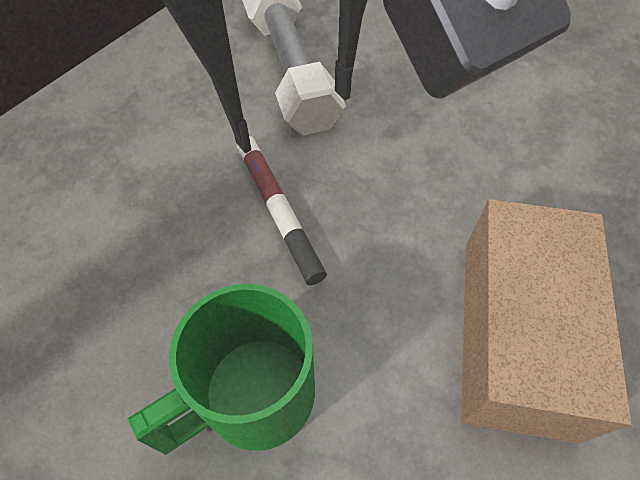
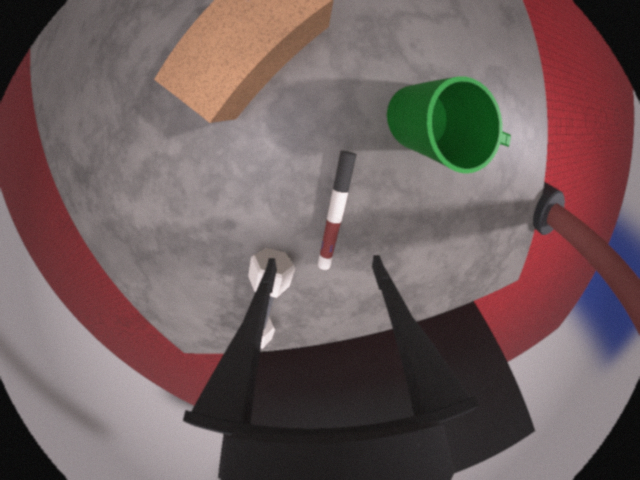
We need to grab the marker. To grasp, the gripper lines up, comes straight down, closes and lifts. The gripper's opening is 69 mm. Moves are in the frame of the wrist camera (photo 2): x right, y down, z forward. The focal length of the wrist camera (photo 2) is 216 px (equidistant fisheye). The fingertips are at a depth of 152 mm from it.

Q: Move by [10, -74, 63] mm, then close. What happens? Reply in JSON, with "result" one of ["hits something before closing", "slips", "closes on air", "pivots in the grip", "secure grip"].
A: {"result": "secure grip"}

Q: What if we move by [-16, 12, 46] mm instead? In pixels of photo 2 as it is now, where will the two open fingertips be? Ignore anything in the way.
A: [269, 270] and [343, 269]

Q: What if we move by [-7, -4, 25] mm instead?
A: [273, 255] and [356, 252]

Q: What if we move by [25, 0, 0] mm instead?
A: [310, 264] and [403, 260]

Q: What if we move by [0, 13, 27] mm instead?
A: [282, 275] and [364, 273]

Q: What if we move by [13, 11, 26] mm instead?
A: [298, 274] and [379, 271]

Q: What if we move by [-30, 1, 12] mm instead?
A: [243, 263] and [330, 261]

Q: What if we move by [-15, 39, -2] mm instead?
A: [257, 316] and [351, 314]

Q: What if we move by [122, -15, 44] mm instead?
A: [413, 242] and [467, 240]
